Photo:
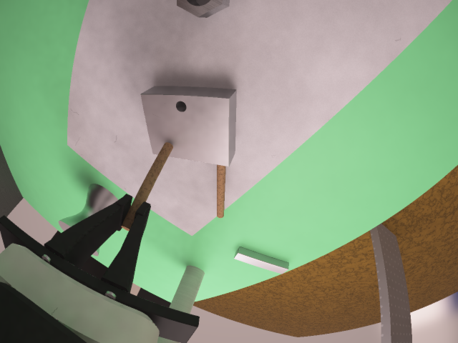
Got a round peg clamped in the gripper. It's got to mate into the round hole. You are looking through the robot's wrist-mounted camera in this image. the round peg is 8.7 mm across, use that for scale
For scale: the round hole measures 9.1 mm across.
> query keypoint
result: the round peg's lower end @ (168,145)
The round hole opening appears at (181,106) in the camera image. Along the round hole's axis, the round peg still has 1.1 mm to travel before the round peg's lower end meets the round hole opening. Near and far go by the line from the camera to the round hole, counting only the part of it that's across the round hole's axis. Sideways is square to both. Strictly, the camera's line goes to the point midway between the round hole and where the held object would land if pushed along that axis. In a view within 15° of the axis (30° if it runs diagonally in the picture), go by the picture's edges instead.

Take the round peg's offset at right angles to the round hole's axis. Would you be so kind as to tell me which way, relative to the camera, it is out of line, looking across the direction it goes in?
Away from the camera

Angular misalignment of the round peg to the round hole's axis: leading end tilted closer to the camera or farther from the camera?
Closer

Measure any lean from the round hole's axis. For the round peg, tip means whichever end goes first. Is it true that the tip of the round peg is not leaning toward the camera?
No

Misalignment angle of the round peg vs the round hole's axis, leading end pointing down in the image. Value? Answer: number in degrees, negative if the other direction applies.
-11

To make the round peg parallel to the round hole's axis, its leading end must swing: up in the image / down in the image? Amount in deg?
11° down
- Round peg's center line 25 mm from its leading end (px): (156,167)
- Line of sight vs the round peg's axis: 54°
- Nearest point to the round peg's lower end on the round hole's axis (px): (180,107)
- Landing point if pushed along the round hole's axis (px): (169,145)
